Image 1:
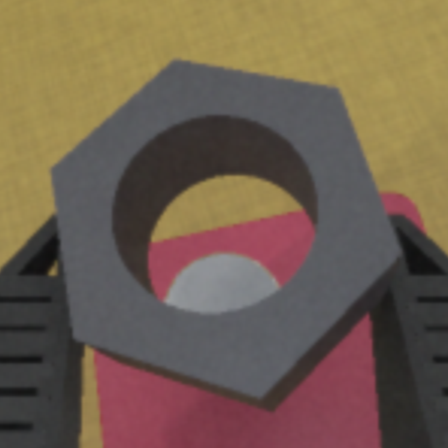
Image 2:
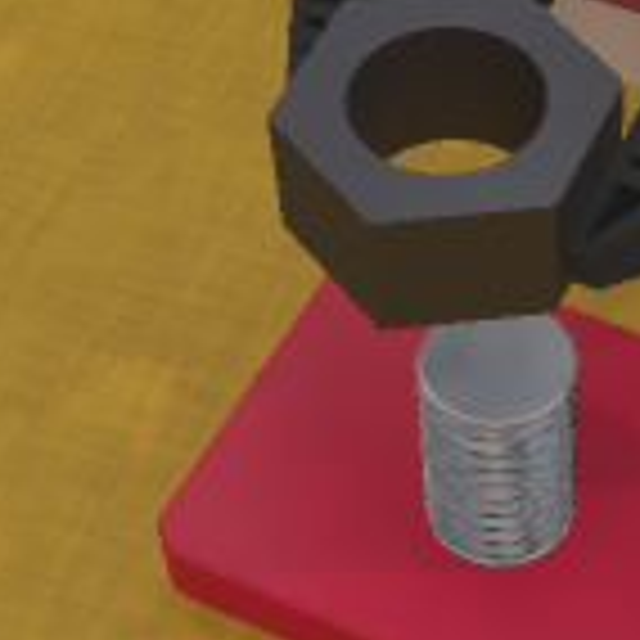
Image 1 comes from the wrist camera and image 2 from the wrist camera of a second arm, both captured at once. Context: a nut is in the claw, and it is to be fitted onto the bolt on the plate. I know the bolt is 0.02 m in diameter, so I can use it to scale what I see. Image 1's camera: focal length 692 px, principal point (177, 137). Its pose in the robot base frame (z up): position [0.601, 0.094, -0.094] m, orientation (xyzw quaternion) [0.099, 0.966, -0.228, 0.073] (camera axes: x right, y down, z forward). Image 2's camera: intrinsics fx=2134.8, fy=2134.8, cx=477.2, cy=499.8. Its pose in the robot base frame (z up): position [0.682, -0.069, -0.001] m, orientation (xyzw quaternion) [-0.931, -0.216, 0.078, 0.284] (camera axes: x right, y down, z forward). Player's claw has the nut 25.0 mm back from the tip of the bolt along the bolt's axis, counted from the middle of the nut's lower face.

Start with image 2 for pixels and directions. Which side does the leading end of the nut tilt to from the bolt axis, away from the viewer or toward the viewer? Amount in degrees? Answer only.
0.0 deg

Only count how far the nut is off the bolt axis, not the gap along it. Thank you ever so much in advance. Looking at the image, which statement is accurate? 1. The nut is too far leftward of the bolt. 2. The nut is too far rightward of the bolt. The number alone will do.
1
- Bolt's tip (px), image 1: (222, 312)
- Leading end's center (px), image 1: (231, 254)
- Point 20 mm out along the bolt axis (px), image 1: (202, 280)
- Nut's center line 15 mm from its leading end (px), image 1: (215, 214)
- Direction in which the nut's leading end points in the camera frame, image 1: [0.19, 0.43, 0.88]
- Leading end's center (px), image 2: (452, 210)
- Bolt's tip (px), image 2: (497, 359)
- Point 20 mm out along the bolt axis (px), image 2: (494, 247)
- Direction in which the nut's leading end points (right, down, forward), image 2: [0.02, 0.56, 0.83]
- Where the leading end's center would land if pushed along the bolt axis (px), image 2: (458, 352)
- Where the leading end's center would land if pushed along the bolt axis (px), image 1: (250, 299)
